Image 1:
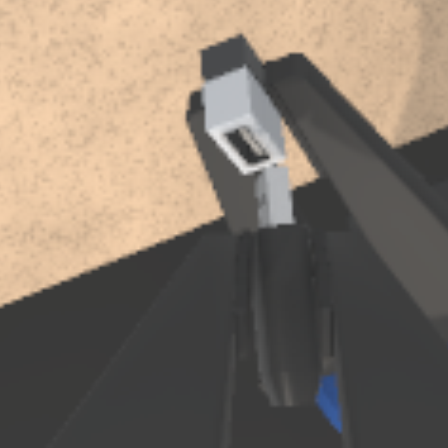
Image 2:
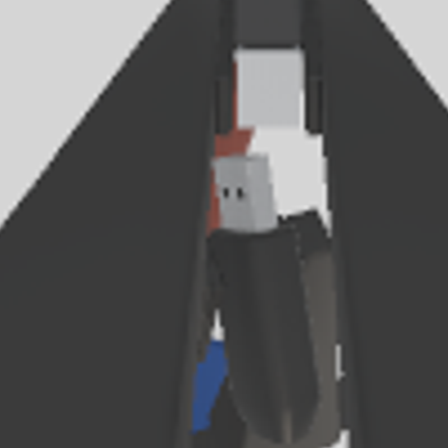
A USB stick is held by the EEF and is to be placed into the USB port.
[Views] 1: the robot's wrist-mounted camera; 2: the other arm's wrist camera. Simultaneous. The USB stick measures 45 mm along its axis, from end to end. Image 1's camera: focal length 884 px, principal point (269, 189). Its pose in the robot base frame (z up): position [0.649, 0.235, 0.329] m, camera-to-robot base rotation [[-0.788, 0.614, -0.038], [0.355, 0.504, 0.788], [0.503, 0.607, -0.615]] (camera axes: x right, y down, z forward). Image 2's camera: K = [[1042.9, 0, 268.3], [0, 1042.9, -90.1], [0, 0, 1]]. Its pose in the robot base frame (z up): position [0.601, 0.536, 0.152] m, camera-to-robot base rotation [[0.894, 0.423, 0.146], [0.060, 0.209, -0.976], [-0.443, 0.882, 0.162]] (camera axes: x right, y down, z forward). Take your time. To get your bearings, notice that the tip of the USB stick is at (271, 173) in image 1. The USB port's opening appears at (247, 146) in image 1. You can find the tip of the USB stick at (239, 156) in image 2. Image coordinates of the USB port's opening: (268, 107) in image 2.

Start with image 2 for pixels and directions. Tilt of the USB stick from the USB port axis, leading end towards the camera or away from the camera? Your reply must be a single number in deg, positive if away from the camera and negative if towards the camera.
21
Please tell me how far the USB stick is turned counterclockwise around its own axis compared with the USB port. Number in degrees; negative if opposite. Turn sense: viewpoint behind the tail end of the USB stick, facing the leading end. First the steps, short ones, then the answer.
Across its leading end, its midline runs from (228, 159) to (250, 154)
Matched to the USB port, that would run from (226, 158) to (252, 154)
So it's rolled about 32° clockwise
Answer: -32
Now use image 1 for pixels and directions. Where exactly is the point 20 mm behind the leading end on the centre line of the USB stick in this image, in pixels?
(281, 273)
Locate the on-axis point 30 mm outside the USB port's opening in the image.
(261, 273)
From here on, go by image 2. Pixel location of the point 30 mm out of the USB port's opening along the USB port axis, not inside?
(268, 269)
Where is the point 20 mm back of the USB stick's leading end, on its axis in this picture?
(257, 277)
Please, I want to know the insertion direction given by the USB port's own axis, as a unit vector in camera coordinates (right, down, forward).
[0.00, -0.98, -0.21]
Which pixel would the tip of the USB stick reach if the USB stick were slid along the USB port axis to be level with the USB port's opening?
(239, 103)
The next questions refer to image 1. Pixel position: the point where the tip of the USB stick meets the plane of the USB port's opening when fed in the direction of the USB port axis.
(266, 134)
